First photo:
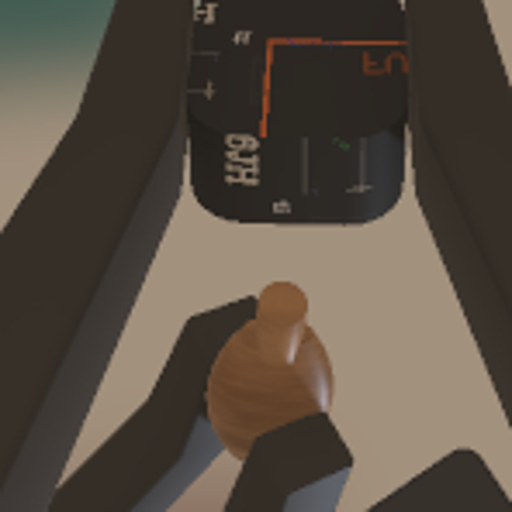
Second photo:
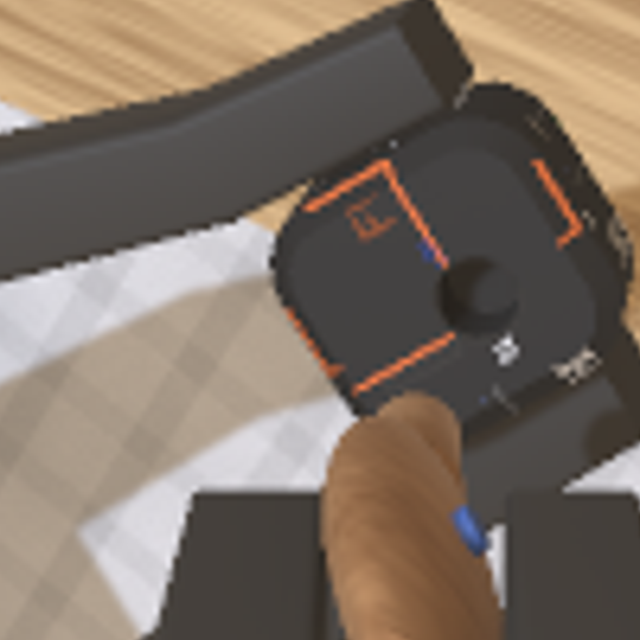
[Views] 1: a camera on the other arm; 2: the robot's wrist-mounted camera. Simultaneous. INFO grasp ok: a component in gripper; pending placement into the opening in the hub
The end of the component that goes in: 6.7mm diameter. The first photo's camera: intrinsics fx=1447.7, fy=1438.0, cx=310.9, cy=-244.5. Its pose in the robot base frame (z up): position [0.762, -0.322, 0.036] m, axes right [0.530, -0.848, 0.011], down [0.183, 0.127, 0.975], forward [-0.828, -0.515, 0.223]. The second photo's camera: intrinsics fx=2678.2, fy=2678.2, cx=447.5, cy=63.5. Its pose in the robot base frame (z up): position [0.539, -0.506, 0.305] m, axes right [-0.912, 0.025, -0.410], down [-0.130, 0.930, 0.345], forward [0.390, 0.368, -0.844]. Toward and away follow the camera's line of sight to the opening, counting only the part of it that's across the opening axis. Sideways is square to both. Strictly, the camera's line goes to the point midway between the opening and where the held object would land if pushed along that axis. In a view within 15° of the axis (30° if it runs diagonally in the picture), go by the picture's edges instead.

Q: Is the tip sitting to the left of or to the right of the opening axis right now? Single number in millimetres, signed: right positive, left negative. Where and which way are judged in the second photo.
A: 0
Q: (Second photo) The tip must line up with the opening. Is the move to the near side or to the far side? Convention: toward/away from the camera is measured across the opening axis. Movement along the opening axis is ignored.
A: near side
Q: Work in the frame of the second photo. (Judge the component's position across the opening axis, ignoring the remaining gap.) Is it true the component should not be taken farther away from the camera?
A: Yes
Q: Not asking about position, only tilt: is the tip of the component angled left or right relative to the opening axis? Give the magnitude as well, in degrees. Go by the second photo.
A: left, 8°
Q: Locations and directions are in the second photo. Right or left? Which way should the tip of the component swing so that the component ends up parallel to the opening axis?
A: right
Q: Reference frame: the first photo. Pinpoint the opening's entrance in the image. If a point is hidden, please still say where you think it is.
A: (284, 134)
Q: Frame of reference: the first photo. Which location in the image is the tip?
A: (283, 302)
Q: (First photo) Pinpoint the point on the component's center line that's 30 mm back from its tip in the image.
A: (266, 413)
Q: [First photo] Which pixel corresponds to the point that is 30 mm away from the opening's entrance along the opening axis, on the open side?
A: (285, 293)
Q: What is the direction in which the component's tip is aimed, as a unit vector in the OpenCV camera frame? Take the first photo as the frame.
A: [0.09, -0.78, -0.62]
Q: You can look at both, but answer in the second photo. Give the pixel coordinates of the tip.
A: (415, 435)
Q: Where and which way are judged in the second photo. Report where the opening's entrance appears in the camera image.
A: (477, 299)
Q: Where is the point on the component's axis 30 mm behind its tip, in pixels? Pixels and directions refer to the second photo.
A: (414, 610)
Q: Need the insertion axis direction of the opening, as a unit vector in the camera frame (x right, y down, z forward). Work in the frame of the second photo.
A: [0.13, -0.22, 0.97]
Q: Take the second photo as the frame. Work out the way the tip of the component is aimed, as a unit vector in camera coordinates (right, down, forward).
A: [-0.01, -0.23, 0.97]
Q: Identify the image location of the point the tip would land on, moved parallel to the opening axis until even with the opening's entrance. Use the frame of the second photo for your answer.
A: (467, 308)
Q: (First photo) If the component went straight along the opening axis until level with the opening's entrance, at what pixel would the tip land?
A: (282, 141)
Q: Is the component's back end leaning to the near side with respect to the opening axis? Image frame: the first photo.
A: no
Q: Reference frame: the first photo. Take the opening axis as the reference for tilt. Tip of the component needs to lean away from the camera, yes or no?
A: Yes
